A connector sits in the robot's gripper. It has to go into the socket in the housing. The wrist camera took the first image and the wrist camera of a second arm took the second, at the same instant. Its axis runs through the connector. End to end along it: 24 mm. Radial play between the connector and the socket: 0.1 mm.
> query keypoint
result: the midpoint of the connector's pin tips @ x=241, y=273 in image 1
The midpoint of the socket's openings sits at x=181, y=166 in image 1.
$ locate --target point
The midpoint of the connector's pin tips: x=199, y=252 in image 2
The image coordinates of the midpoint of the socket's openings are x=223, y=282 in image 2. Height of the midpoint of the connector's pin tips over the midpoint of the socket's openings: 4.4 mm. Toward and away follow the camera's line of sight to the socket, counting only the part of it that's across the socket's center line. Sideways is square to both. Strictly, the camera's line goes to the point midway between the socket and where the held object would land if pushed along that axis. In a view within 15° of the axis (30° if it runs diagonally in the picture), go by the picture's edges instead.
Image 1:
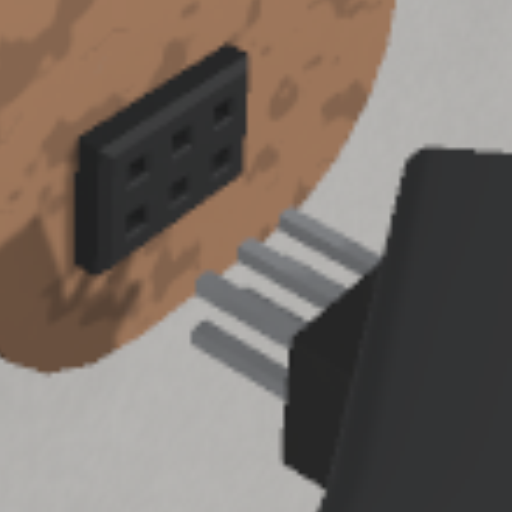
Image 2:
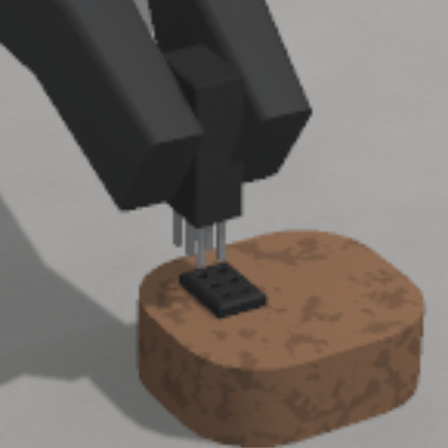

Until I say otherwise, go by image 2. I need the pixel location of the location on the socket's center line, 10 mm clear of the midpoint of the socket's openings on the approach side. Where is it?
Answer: x=225, y=205

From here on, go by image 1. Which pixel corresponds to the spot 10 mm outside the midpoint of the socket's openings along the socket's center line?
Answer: x=362, y=264

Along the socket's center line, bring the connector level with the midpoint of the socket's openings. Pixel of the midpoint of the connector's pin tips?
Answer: x=165, y=230

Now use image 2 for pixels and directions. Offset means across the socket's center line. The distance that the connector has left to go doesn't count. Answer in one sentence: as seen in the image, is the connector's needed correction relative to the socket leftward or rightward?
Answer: Its needed correction is rightward.

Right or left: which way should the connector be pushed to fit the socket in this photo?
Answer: It should be pushed to the right.

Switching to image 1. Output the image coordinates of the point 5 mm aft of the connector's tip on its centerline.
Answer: x=334, y=326

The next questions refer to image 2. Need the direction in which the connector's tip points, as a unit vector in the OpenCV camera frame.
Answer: [-0.05, 0.81, 0.58]

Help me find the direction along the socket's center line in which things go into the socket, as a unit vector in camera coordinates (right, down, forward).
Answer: [-0.07, 0.83, 0.56]

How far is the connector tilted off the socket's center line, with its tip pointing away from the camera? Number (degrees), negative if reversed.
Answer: +1

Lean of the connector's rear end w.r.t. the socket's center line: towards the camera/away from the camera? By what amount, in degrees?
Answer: Towards, 1°

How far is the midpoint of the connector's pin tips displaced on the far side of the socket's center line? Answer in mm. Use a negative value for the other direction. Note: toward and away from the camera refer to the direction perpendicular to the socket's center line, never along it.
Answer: -0.8

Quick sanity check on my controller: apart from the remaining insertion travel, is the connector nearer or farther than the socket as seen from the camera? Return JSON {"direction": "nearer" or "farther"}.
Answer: {"direction": "nearer"}

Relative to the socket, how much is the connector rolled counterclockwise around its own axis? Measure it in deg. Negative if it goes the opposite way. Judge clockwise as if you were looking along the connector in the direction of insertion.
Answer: 0

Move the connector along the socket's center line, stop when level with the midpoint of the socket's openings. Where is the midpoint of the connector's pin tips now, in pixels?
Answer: x=198, y=285

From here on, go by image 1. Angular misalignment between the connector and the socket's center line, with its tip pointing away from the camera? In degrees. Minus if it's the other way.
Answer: -2
